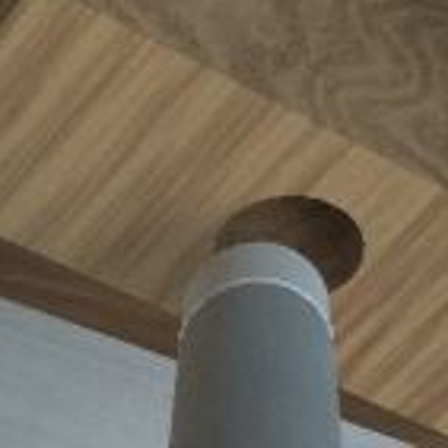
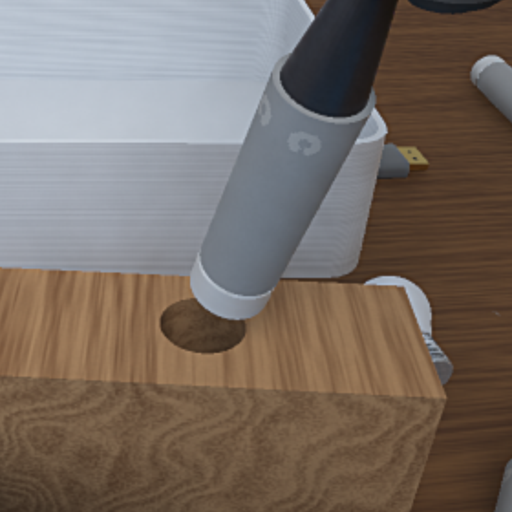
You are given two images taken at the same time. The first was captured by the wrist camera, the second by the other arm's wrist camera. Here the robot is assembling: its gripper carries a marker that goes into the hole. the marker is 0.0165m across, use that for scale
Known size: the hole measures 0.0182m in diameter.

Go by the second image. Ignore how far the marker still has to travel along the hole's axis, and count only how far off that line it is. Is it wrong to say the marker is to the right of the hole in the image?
No
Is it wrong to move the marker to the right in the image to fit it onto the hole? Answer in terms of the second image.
Yes
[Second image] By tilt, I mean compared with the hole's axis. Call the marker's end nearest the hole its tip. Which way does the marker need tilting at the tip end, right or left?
Right
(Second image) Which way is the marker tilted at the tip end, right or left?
Left
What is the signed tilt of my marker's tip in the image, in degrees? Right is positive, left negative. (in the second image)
-11°
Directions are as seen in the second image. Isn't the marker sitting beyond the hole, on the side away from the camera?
Yes
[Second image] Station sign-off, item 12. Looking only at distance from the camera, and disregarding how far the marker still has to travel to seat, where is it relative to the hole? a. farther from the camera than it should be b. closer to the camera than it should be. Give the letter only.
a
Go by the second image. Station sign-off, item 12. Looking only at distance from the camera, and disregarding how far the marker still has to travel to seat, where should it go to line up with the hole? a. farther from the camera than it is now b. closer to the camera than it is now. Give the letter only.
b
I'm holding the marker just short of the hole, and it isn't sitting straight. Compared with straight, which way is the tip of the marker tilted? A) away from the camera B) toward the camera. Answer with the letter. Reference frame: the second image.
A
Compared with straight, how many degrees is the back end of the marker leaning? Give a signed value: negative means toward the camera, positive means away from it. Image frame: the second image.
-16°
